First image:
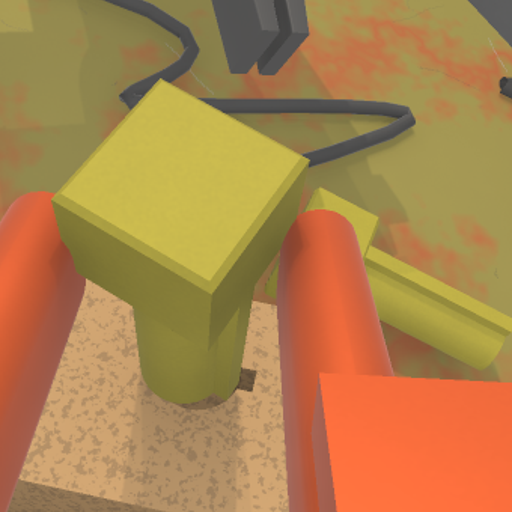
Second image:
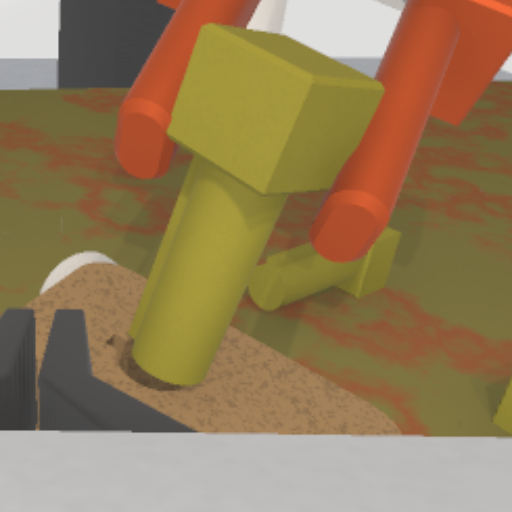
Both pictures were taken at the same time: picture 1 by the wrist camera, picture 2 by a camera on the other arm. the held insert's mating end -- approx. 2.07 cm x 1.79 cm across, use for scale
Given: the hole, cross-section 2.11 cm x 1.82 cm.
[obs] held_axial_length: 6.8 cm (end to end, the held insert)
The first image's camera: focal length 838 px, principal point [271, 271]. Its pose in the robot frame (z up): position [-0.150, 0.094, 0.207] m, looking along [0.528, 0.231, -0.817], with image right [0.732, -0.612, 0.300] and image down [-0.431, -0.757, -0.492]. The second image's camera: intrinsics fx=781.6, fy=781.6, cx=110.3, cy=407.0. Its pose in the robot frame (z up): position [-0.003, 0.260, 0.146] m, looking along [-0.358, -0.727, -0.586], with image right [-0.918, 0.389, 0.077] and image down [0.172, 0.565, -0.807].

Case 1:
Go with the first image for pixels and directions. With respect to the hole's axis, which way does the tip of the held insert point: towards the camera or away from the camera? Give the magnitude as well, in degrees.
away, 6 degrees
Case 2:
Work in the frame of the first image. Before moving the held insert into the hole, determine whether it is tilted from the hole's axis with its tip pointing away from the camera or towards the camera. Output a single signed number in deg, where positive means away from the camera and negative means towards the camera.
6
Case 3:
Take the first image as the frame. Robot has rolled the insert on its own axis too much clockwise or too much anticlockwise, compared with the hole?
clockwise
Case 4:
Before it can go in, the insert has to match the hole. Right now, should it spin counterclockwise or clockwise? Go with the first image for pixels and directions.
counterclockwise
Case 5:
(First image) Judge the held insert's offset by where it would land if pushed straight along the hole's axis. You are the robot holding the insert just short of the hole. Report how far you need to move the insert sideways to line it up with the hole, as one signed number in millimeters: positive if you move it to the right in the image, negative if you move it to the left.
+2.9 mm
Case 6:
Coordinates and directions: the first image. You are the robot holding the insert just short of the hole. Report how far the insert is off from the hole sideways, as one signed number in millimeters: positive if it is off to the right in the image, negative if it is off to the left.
-2.9 mm
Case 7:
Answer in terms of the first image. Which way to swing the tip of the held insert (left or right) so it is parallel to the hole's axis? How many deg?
0 degrees
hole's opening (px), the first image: [198, 369]
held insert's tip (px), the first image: [184, 361]
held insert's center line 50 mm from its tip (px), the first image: [184, 240]
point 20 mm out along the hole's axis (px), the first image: [199, 321]
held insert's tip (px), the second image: [169, 361]
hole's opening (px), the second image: [154, 363]
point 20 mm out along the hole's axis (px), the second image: [183, 293]
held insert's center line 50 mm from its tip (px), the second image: [257, 149]
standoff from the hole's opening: 2.6 mm
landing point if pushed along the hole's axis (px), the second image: [165, 369]
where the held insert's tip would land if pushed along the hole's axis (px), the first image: [184, 367]
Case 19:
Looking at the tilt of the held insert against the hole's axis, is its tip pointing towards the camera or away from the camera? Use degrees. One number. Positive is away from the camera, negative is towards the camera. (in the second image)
-6
